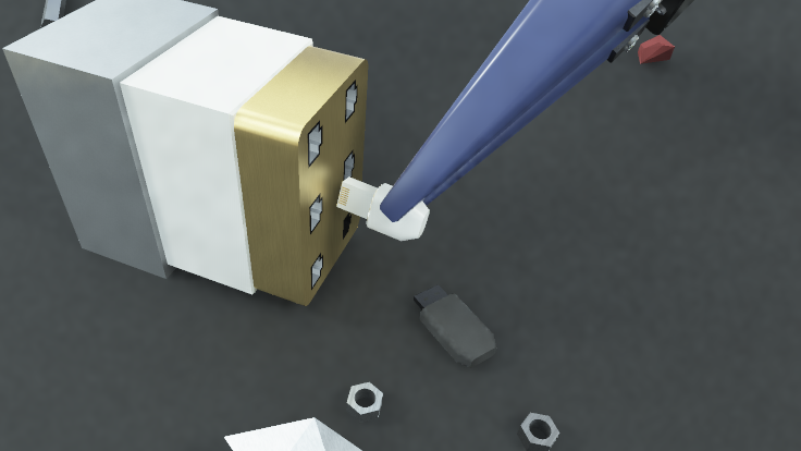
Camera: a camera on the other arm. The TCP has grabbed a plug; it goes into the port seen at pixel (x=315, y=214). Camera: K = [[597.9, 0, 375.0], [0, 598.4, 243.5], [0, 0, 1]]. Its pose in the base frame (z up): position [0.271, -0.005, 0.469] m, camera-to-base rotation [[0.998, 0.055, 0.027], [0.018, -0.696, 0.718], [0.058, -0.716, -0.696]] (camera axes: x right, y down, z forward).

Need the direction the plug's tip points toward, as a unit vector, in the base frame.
[-0.91, 0.40, 0.06]

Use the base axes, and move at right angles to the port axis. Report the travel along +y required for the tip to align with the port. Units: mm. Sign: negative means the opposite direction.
-17.0

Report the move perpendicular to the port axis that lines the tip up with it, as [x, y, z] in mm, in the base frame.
[-6.4, -17.0, 0.8]

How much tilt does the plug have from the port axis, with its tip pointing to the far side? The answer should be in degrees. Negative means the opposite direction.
0

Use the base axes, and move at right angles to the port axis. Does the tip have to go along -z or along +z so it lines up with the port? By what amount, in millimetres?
+z, 0.8 mm

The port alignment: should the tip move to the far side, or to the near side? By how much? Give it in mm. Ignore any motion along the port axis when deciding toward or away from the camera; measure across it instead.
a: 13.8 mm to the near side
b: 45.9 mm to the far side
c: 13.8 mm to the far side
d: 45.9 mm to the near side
a

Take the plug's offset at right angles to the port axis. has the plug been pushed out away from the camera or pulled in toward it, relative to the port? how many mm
pushed out away from the camera, 13.8 mm

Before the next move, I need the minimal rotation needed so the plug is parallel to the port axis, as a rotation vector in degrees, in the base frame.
[-1, -3, 3]

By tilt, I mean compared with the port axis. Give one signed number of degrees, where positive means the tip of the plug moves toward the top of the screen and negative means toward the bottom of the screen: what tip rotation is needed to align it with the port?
-5

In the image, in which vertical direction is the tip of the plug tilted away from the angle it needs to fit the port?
Up
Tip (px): (342, 191)
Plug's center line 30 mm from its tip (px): (408, 218)
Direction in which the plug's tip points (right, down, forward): [-0.90, -0.38, 0.22]
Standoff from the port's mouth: 3.6 mm
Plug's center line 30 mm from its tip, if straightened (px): (411, 212)
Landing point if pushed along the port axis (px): (334, 189)
